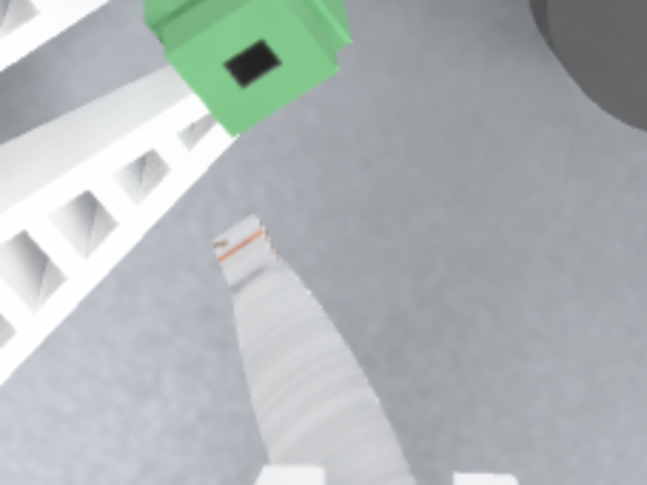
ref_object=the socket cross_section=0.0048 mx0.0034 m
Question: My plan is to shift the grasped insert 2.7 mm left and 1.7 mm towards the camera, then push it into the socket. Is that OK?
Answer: Not yet. That move goes the wrong way. Tilt the grasped insert's back end 10 deg left and 5 deg away from the camera, pivoting on its tip. Turn it 4 deg counterclockwise, as seen from its back end. Shift the grasped insert 2.7 mm right and 1.7 mm towards the camera. Then push it straight in.
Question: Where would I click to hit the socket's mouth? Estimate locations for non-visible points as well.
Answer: [252, 64]
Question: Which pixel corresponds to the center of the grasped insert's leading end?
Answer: [240, 237]
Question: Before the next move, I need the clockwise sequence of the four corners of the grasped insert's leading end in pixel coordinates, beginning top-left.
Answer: [214, 238], [251, 214], [266, 236], [230, 260]
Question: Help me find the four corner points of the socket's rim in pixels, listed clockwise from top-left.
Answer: [223, 64], [262, 39], [281, 63], [242, 88]
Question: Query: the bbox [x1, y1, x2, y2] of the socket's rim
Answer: [223, 39, 281, 88]
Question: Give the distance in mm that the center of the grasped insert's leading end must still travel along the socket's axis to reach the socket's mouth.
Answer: 27.1 mm
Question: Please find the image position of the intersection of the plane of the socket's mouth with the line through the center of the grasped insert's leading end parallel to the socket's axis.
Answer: [227, 81]
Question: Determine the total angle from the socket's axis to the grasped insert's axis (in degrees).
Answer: 11
